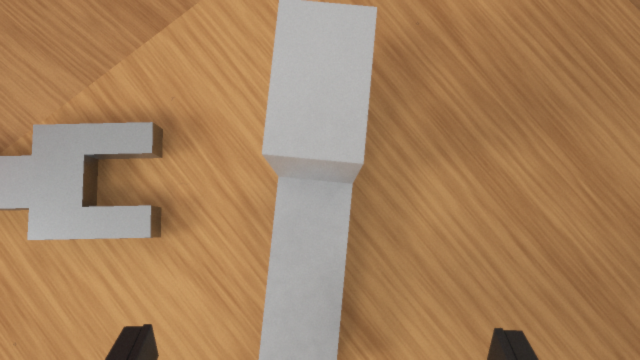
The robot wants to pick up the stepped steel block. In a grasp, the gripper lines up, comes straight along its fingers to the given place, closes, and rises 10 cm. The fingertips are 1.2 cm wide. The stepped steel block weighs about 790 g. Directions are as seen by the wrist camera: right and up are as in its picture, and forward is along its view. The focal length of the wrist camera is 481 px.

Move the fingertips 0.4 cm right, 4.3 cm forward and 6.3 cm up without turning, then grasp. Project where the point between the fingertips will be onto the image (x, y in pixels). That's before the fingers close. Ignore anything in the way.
(333, 128)

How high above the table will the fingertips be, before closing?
1.6 cm

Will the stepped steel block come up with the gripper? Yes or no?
Yes
